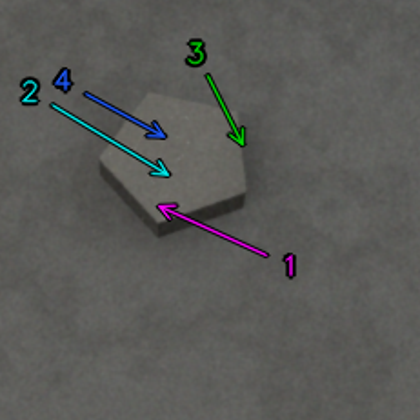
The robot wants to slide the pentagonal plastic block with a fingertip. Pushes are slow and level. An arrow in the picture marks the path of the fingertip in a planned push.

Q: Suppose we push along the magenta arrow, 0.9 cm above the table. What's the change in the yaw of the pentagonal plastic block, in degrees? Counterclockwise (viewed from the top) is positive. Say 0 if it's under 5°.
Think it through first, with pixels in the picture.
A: The push goes from [266, 255] to [159, 206].
In the picture, it goes mostly left.
The center of mass is at [177, 162].
The push's line passes below the center of mass.
Pushing left, below the center of mass, turns it clockwise.
Answer: -32
